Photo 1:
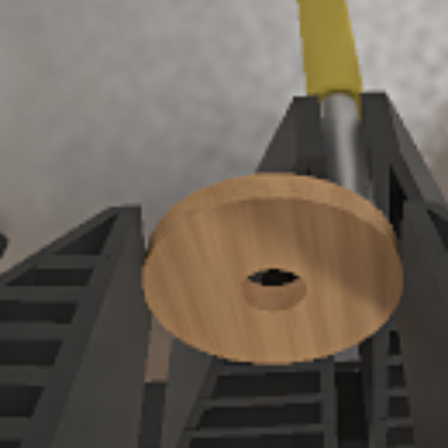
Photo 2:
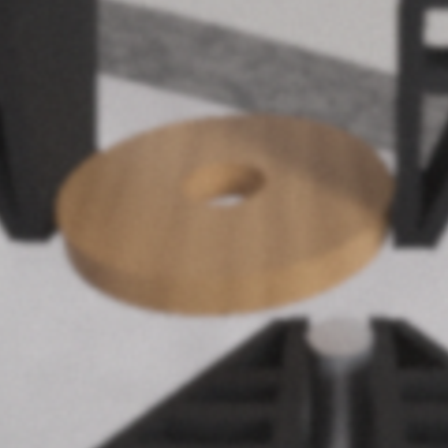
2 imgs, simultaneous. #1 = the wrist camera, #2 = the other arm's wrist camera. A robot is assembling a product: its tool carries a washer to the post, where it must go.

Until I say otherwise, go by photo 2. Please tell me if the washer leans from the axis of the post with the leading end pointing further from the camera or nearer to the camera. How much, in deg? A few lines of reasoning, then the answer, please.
If it were straight, the washer would be seen about 61° from end-on
It's seen about 59° from end-on
Its rear end leans 61 - 59 = 2° nearer to the camera, so its leading end points further from the camera
So: Further, 2°
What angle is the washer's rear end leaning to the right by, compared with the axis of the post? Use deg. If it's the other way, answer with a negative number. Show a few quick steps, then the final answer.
Leading end at (227, 219)
10 mm back along its center line: (219, 128)
If it were straight, that would be at (221, 127)
The difference has a component of 1.6 px to the left
At about 10.55 px/mm, that's 1.6 / 10.55 = 0.2 mm
Its rear end leans asin(0.2 / 10) = 1° that way, so its leading end points to the right
So: -1
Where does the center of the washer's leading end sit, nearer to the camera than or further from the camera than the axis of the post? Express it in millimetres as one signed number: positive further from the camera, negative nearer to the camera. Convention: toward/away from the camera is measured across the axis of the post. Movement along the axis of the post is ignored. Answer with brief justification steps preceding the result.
Photo 2: leading end at (227, 219), post at (340, 335)
Photo 1: leading end at (273, 265), post at (352, 215)
Let g be the gap along the axis, d the offset away from photo 2's camera, and s the offset to the right in photo 2
s ≈ -11.1 mm
In photo 2 it looks 11.6 mm out along the axis: 0.8 g + 0.6 d + 0.05 s = 11.6
In photo 1 it looks 5.1 mm out along the axis: 0.7 g - 0.71 d + 0.02 s = 5.1
Solving: g = 12.0 mm, d = 4.3 mm
So: 4.3
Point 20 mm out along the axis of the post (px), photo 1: (366, 326)
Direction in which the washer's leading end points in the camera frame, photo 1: [-0.02, -0.71, 0.70]
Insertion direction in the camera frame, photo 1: [-0.03, -0.70, 0.72]
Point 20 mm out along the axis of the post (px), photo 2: (341, 161)
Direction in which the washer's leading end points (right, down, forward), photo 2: [0.01, 0.79, 0.62]
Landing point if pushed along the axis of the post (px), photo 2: (234, 315)
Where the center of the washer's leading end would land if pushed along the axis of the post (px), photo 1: (271, 203)
